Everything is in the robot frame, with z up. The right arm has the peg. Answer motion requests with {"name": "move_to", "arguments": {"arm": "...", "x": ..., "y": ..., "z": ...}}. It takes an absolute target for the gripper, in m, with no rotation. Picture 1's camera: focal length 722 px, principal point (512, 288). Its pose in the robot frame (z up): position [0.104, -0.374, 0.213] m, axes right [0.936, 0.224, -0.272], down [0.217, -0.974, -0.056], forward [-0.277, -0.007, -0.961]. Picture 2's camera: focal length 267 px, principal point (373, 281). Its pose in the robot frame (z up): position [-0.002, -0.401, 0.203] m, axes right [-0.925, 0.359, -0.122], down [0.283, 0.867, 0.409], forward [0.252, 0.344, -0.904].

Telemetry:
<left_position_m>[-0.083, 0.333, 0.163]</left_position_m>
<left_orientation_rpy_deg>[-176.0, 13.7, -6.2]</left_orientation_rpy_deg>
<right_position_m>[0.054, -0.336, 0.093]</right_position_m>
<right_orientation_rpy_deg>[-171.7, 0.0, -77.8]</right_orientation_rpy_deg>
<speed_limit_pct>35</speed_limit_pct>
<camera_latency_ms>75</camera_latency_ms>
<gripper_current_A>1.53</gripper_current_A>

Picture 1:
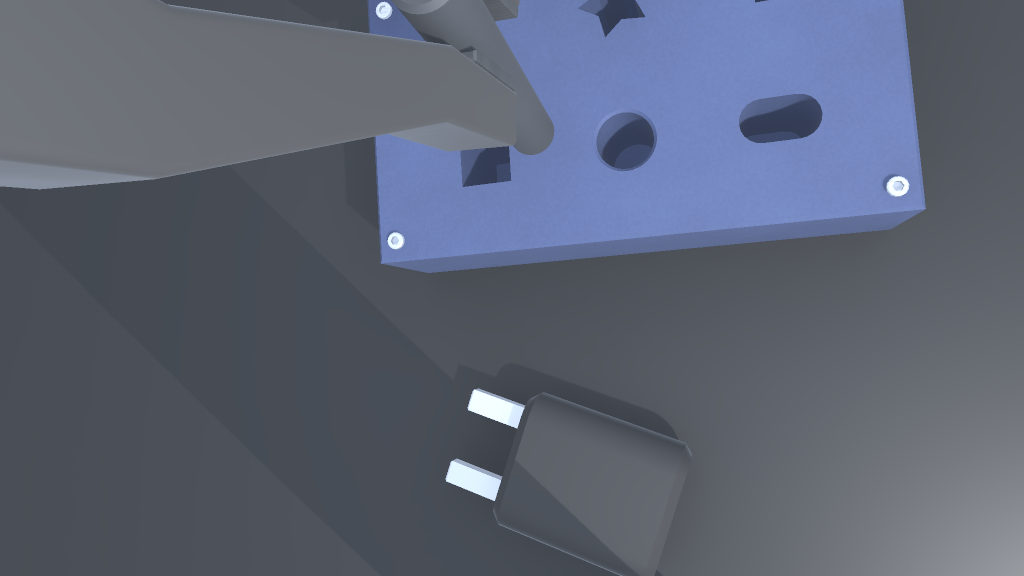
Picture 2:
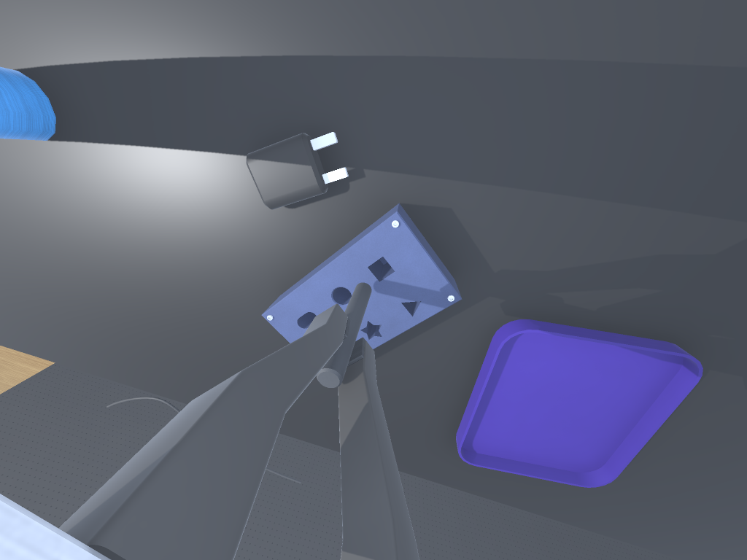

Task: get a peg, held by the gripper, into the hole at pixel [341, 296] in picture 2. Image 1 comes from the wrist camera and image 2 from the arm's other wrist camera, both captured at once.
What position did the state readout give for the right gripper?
[0.054, -0.336, 0.093]
